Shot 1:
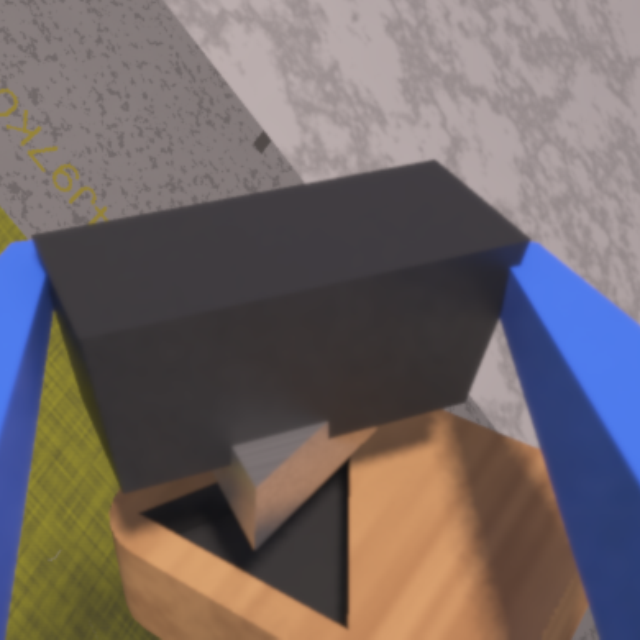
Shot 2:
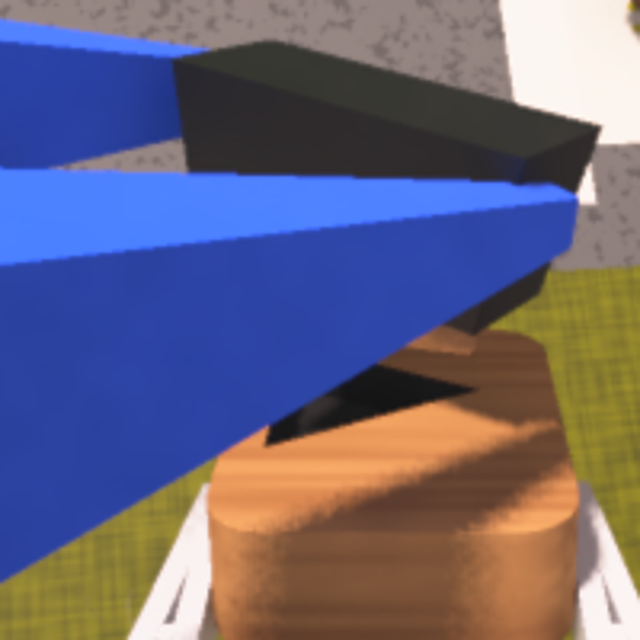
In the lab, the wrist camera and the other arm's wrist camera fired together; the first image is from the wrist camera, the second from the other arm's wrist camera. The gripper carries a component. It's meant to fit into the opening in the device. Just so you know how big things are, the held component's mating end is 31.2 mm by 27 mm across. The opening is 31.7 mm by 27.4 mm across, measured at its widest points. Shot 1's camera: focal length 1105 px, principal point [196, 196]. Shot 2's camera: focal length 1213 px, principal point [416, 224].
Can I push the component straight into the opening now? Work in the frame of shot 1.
No. Tilt the component's tail end 5° to the left and 4° toward the viewer, pivoting on its leading end. Roll it 32° anticlockwise, as seen from its tail end. Shift the component 2.4 mm toward the viewer. Then push it straight in.
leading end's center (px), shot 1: [271, 445]
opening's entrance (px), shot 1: [277, 517]
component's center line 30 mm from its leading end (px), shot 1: [280, 240]
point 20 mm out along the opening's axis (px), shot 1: [268, 404]
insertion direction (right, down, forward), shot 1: [0.09, 0.83, 0.55]
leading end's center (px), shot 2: [358, 312]
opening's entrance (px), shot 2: [345, 390]
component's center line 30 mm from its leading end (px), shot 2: [381, 93]
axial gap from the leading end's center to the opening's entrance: 10.7 mm
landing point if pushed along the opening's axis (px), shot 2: [360, 385]
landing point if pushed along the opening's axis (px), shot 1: [276, 503]
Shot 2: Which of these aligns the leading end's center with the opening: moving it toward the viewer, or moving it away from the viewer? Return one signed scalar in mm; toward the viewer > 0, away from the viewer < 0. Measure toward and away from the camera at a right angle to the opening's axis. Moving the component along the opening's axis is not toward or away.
+1.4
